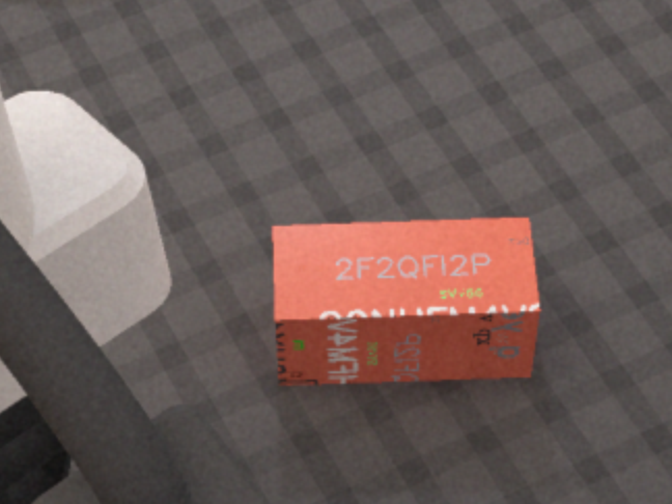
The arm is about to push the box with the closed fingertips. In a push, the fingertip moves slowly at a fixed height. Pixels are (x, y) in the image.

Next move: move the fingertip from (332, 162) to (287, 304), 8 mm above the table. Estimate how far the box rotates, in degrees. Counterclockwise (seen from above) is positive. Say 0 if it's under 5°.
25
